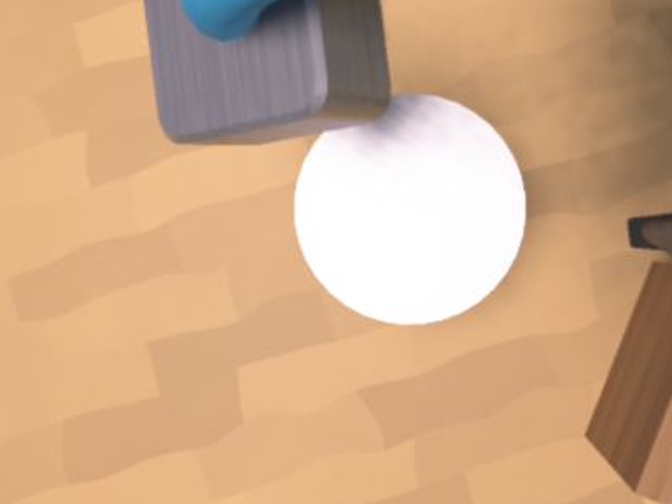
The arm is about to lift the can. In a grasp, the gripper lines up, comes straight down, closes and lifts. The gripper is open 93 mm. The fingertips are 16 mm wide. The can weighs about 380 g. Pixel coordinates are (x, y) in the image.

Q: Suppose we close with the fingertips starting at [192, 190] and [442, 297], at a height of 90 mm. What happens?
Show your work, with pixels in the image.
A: Way in: a finger hits the can at [442, 318].
Answer: A finger hits the can on the way in.
